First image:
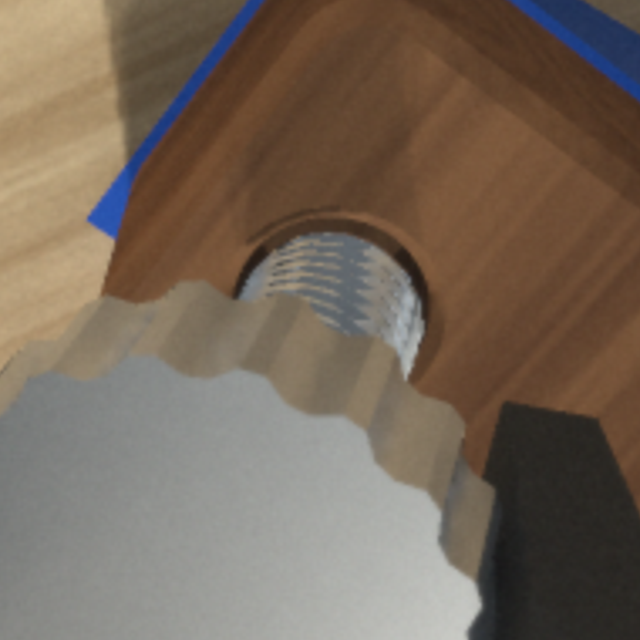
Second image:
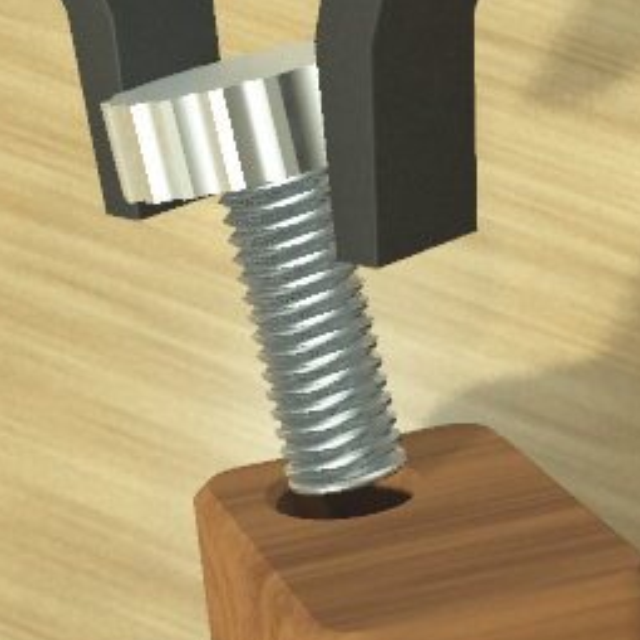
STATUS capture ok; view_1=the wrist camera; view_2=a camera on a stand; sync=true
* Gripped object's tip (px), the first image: (334, 312)
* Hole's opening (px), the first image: (330, 315)
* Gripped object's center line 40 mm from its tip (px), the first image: (183, 632)
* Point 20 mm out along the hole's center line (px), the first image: (328, 458)
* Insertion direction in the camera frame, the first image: [0.02, -0.46, 0.89]
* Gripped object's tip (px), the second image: (348, 476)
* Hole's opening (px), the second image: (343, 489)
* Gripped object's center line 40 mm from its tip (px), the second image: (250, 70)
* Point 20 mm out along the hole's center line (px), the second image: (321, 290)
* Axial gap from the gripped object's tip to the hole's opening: 1 mm
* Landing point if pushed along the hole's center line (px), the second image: (349, 486)
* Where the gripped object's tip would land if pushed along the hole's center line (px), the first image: (334, 305)
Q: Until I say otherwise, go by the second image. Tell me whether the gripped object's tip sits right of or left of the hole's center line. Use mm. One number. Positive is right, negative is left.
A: 1
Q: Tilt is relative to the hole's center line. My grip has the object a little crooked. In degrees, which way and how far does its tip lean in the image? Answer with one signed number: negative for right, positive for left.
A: -7°
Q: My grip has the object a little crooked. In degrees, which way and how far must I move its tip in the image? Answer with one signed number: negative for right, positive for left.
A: 7°
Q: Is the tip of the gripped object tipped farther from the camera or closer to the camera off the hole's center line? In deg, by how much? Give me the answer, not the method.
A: Closer, 7 degrees
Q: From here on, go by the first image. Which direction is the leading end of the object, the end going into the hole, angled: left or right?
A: right
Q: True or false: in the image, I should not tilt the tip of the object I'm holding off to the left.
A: False
